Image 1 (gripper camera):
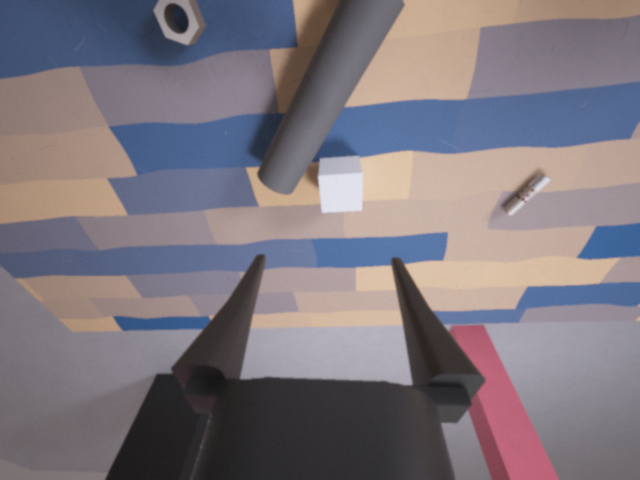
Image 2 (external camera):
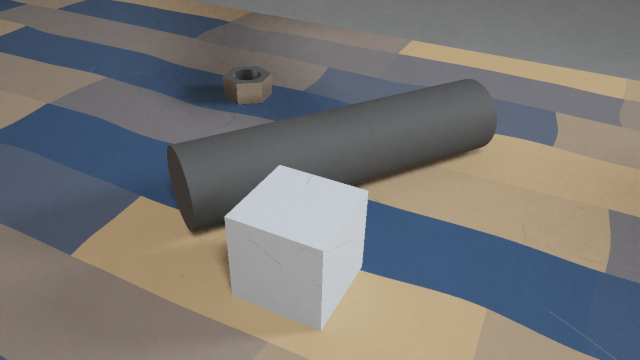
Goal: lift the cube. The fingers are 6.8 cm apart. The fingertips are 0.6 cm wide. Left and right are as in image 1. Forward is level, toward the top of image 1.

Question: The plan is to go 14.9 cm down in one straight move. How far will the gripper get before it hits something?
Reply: About 10.3 cm
